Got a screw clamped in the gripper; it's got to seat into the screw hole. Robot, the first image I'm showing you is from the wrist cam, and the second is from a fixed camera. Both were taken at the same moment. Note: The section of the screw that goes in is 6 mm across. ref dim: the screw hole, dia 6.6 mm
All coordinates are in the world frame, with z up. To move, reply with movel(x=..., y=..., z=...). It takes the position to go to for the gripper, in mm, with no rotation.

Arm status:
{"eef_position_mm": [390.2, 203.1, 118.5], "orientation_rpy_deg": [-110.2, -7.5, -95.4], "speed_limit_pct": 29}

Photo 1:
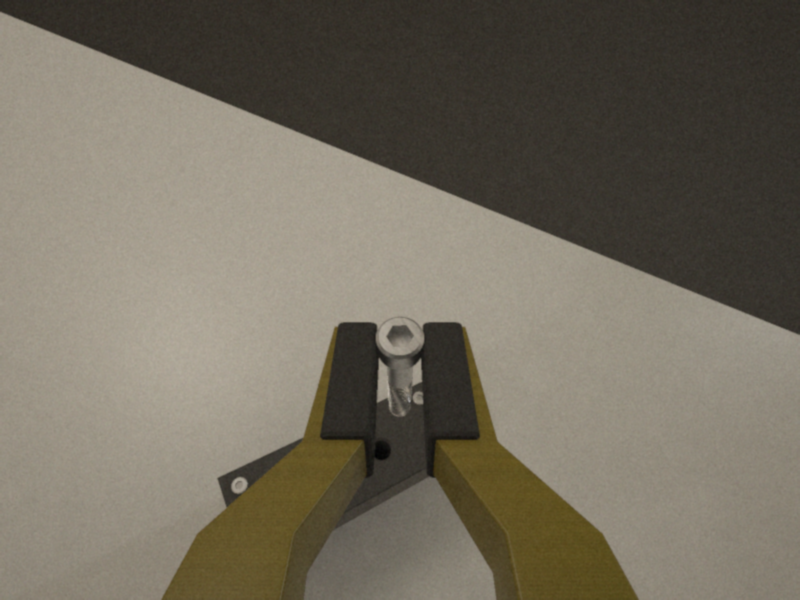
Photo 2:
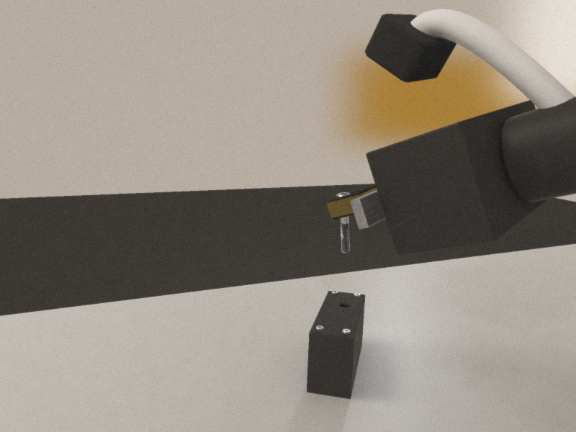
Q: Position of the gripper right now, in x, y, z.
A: [390.2, 203.1, 118.5]
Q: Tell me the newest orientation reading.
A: [-110.2, -7.5, -95.4]
